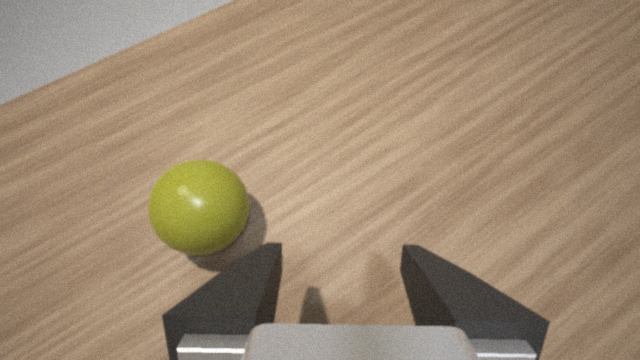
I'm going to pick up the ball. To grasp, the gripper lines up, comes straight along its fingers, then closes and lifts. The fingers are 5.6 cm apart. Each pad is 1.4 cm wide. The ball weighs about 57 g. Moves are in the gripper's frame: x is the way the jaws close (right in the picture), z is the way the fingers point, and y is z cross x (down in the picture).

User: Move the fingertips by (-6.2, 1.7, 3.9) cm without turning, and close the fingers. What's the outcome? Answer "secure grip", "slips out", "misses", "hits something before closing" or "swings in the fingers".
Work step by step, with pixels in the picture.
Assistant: Open fingertips: (188, 243) and (280, 245)
Their height above the table: 1.9 cm
Way in: a finger hits the ball at (174, 246).
Answer: hits something before closing
